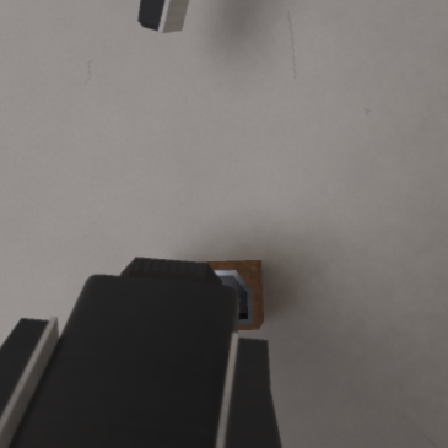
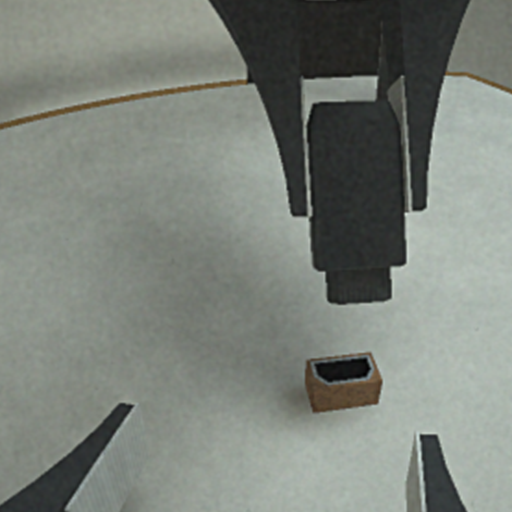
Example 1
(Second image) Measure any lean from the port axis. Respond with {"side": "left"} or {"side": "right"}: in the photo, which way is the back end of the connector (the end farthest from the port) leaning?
{"side": "left"}
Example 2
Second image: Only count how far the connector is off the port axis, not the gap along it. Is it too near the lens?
Yes
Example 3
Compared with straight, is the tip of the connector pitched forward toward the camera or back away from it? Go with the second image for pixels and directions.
The tip is pitched forward toward the camera.
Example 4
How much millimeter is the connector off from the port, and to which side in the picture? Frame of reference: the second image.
2 mm to the right
